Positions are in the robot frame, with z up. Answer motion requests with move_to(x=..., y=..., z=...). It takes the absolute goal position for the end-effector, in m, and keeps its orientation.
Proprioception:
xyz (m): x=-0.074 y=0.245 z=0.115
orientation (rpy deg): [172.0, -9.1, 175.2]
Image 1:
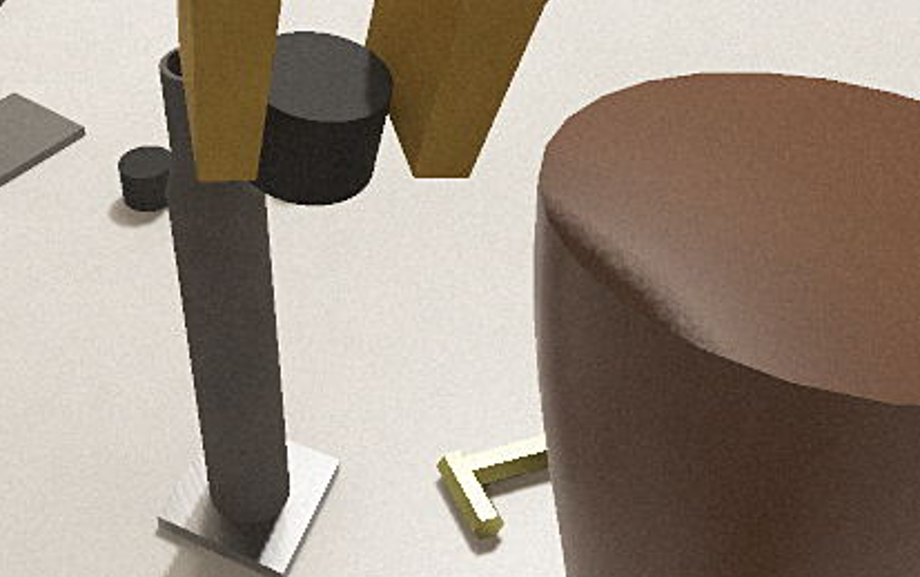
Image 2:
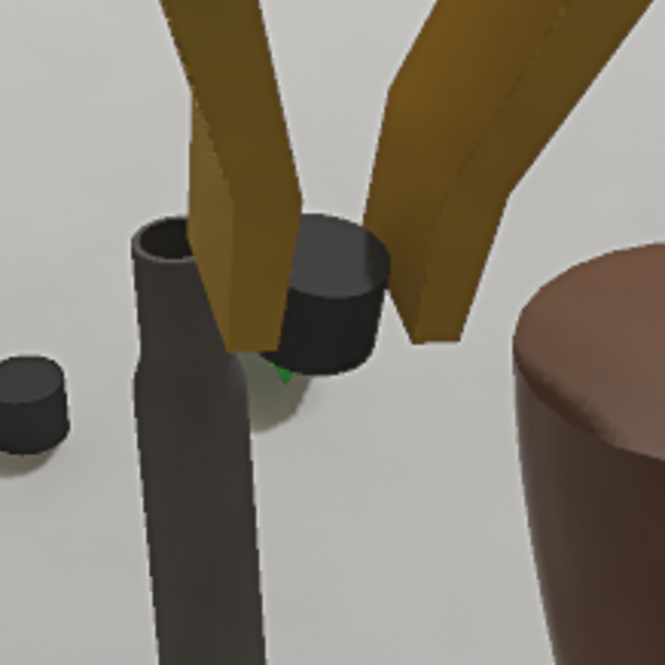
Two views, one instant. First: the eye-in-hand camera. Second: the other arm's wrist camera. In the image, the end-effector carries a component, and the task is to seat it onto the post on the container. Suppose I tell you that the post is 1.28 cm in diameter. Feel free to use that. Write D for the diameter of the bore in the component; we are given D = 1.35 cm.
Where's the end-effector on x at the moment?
-0.074

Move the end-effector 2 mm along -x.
move_to(x=-0.076, y=0.245, z=0.115)
